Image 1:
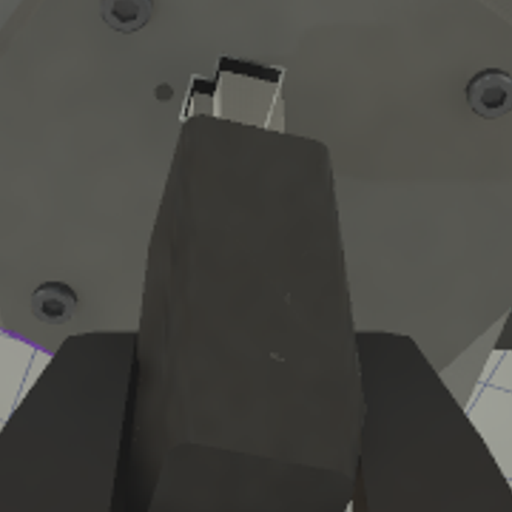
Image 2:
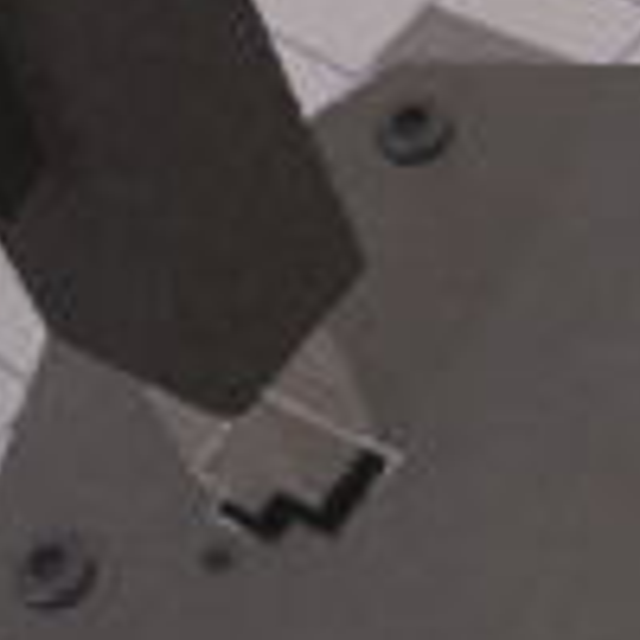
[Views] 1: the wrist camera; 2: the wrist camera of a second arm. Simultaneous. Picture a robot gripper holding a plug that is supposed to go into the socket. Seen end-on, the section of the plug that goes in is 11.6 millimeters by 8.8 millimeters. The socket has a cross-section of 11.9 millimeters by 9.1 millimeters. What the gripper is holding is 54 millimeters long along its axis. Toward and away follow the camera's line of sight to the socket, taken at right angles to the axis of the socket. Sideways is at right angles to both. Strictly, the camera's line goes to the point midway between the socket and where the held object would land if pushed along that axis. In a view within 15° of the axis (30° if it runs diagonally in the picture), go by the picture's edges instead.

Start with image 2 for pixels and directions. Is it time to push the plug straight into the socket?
Yes. It's lined up and straight, so push it straight in.
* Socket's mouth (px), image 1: [237, 108]
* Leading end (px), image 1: [237, 121]
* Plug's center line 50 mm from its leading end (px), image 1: [236, 487]
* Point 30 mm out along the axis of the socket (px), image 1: [238, 280]
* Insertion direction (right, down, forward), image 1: [0.00, -0.43, 0.90]
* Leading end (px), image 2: [280, 439]
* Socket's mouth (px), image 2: [294, 464]
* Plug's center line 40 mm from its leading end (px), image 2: [67, 18]
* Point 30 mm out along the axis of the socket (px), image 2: [145, 167]
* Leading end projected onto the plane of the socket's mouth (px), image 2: [293, 464]
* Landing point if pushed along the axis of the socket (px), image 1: [237, 108]
